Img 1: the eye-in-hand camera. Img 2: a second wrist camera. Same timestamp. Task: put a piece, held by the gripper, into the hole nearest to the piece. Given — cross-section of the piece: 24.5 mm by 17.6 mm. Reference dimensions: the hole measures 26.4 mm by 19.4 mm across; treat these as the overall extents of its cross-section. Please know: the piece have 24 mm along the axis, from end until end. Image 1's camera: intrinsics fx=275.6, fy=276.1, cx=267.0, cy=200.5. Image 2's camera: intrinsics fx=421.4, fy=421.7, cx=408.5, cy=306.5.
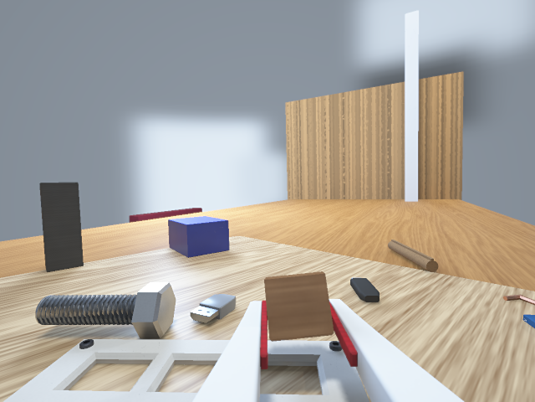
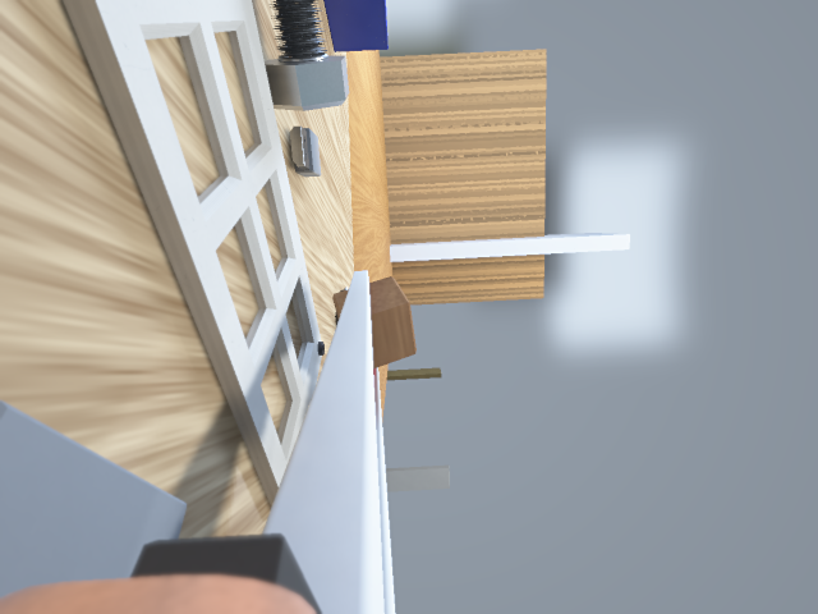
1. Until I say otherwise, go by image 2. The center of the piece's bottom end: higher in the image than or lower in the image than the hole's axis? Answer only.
Lower
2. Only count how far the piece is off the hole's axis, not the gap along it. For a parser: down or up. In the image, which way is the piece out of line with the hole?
down
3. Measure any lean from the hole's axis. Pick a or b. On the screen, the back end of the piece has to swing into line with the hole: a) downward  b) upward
a
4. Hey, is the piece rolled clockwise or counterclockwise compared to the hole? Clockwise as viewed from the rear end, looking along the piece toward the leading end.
Counterclockwise
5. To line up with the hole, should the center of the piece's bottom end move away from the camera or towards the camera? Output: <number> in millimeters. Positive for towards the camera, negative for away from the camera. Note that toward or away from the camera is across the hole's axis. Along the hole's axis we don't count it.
7
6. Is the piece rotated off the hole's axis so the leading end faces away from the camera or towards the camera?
Towards
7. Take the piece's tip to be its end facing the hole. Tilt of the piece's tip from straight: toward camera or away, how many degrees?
Toward, 11°
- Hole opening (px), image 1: (286, 372)
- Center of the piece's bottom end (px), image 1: (299, 334)
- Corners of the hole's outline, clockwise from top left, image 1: (255, 356), (316, 357), (323, 390), (250, 389)
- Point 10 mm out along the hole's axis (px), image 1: (285, 347)
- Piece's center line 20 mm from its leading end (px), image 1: (293, 283)
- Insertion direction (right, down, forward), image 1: [0.03, 1.00, 0.06]
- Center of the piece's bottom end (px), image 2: (344, 335)
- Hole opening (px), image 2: (301, 330)
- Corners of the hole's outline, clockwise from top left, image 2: (299, 282), (312, 342), (303, 378), (288, 315)
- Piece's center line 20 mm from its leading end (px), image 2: (396, 317)
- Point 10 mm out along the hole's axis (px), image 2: (330, 328)
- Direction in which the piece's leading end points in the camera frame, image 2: [-0.93, 0.30, -0.21]
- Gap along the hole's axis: 13 mm
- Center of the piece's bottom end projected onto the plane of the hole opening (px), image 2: (306, 337)
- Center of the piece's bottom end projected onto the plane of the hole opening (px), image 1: (300, 366)
